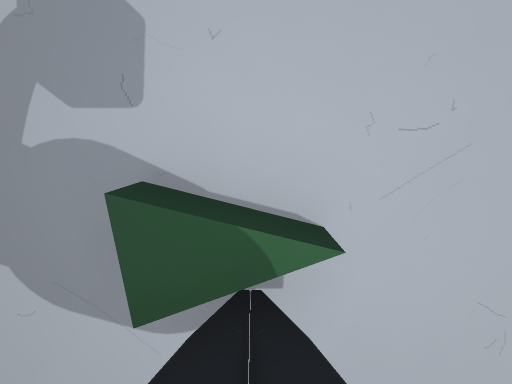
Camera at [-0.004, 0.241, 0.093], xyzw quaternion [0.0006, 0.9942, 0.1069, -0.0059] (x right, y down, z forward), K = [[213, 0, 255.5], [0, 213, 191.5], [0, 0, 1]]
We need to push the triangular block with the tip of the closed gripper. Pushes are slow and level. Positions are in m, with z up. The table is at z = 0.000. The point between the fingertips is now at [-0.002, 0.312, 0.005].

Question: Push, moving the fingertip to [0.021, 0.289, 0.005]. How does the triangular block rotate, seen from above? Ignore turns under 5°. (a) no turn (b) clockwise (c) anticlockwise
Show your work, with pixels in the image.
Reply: The push goes from [250, 299] to [198, 256].
In the image, it goes mostly left.
The center of mass is at [203, 245]. Projected to the push's height, it's at [206, 238].
The push's line passes below the center of mass.
Pushing left, below the center of mass, turns it clockwise.
Answer: b
